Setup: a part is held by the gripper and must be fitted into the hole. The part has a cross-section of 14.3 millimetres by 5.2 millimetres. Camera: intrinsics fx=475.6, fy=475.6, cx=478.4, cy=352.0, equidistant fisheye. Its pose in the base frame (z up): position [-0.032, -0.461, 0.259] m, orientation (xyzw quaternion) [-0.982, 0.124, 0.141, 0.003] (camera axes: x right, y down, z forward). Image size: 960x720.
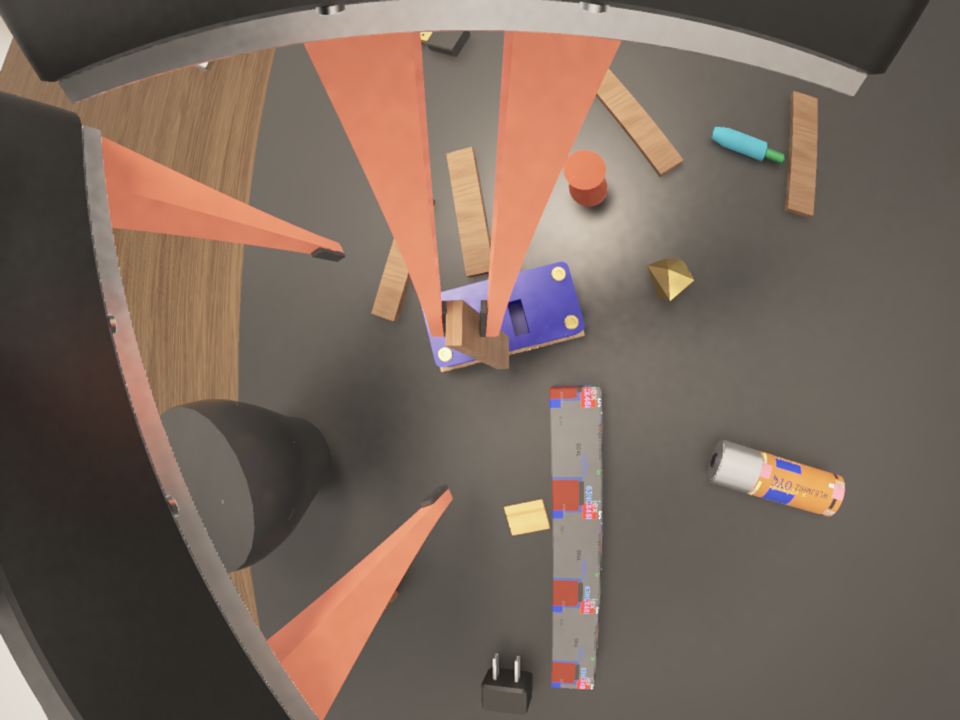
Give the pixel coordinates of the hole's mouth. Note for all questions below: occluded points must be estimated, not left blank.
[518, 317]

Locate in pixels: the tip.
[503, 353]

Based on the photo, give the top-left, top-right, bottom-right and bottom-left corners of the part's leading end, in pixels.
[497, 337], [509, 336], [508, 368], [497, 369]

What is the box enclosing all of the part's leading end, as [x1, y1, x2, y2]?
[497, 336, 509, 369]

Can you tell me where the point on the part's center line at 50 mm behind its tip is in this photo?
[471, 333]

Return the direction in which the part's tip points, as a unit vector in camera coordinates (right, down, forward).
[0.27, 0.14, 0.95]

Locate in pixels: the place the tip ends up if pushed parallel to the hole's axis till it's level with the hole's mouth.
[503, 353]

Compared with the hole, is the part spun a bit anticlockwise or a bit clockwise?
clockwise

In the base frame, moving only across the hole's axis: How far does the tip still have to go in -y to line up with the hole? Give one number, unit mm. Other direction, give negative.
-13.8

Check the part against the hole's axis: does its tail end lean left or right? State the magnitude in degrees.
left, 10 deg

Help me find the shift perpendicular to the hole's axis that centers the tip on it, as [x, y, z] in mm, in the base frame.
[10.1, 13.8, -2.0]

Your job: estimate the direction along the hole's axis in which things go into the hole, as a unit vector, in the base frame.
[-0.19, 0.00, -0.98]

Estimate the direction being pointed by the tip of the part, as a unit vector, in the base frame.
[-0.05, -0.16, -0.99]

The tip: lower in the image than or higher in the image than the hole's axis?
lower

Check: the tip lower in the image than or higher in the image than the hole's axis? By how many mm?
lower, 15.9 mm

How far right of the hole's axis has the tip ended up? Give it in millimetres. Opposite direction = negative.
-6.6

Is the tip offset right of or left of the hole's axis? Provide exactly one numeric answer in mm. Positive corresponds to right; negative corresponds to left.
-6.6

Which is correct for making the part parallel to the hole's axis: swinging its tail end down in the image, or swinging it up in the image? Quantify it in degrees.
down, 7 deg

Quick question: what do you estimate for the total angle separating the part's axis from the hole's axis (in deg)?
13 deg
